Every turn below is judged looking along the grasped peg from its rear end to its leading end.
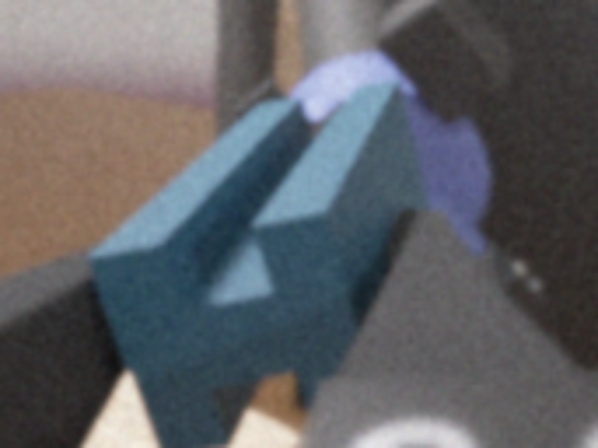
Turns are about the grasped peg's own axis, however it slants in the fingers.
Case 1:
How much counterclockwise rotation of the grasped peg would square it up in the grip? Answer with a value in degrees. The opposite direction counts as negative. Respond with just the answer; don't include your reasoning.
-10
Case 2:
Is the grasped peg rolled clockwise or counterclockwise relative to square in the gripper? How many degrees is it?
Counterclockwise, 10°
